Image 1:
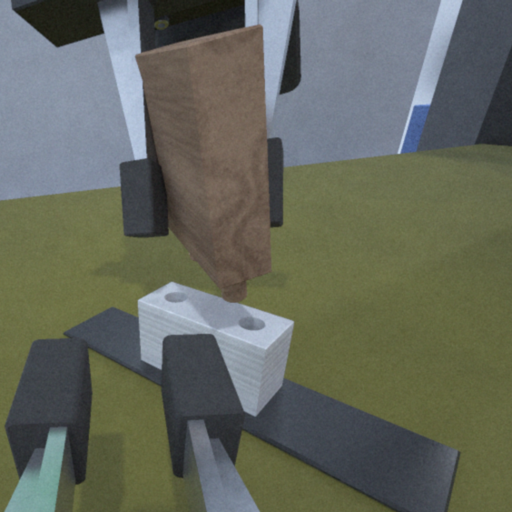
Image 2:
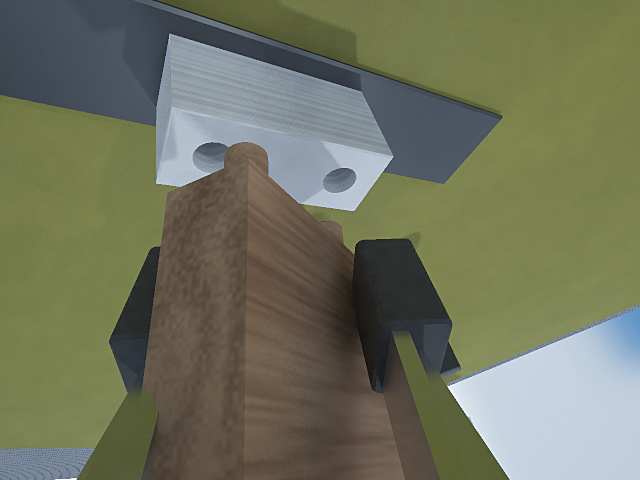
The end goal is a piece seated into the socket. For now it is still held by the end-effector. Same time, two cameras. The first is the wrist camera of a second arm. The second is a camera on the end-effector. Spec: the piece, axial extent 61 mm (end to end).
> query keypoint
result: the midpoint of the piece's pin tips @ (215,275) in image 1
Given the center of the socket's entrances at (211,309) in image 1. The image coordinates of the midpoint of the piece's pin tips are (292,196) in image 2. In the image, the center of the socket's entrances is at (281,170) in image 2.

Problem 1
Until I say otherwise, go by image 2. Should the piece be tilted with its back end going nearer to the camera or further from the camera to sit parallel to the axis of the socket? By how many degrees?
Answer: Nearer, 7°
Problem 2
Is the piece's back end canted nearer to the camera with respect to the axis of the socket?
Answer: No
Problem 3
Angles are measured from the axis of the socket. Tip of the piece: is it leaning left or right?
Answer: Right.
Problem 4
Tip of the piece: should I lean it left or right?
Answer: Left.
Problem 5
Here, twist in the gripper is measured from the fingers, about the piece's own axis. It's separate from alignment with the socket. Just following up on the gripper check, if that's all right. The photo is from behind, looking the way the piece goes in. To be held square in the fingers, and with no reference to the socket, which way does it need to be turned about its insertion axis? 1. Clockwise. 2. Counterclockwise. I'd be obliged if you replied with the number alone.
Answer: 1
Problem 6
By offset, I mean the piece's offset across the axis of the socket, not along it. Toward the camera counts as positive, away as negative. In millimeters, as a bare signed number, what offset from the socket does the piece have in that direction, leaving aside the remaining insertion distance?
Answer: 3.2
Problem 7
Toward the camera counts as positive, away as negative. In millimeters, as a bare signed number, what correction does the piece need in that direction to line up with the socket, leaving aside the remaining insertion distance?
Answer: -3.2
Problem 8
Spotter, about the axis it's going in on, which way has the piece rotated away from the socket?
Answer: Clockwise
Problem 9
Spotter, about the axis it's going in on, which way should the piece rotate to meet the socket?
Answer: Counterclockwise
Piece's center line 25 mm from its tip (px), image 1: (205,198)
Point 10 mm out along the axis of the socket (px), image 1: (212,281)
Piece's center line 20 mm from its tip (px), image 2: (296,291)
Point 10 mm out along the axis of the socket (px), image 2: (289,204)
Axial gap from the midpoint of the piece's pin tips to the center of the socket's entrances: 10.9 mm
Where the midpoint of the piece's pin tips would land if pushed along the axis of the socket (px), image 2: (282,158)
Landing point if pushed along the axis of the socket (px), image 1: (214,305)
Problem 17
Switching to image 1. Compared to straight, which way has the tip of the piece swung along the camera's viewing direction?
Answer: Away from the camera
